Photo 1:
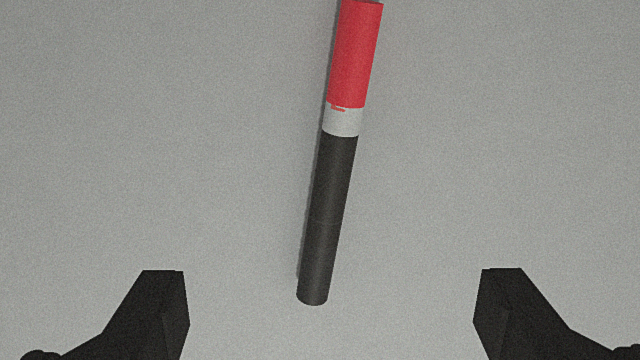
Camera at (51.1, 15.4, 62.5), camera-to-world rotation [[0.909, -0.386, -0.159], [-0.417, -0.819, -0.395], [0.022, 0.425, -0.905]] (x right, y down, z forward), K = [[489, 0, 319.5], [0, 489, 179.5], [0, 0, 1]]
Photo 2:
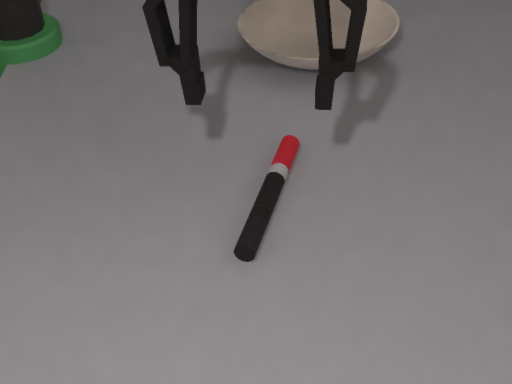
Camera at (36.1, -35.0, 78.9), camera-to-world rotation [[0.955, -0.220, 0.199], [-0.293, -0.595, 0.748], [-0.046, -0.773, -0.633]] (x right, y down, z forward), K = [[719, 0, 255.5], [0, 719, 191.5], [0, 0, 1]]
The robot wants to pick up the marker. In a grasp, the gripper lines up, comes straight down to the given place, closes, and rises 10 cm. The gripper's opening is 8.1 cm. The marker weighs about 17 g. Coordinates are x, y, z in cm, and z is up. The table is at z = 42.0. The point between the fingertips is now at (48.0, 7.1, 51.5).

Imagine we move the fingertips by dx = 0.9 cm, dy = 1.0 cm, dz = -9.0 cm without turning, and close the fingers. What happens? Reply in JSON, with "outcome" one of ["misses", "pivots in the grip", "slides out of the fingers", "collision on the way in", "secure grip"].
{"outcome": "secure grip"}
